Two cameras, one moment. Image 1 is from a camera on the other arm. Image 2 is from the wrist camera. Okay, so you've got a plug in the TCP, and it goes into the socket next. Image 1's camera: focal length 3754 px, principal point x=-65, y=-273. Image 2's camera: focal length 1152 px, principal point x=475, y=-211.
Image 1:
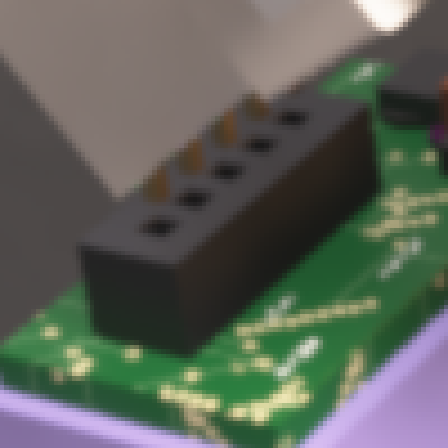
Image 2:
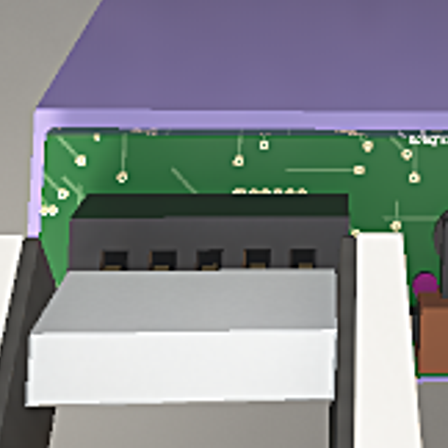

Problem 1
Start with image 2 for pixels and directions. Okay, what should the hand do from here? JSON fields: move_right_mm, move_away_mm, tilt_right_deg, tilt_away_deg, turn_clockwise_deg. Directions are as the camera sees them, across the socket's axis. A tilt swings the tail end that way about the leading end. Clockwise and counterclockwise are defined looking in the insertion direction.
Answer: {"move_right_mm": -0.3, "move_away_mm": 0.0, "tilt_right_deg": 0, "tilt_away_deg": 0, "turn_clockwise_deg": 0}
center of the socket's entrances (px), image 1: x=227, y=170
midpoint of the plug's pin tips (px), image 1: x=225, y=143
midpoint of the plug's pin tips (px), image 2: x=210, y=272
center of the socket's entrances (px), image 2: x=209, y=263
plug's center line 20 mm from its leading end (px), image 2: x=188, y=350
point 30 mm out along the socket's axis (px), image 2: x=175, y=387
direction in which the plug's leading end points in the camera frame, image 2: [-0.13, 0.06, 0.99]
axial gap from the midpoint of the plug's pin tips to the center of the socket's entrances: 2.4 mm
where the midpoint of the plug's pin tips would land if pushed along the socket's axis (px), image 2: x=212, y=264
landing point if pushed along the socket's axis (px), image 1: x=229, y=168

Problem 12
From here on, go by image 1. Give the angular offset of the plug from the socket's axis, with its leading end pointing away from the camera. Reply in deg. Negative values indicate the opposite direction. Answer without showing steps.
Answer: 0
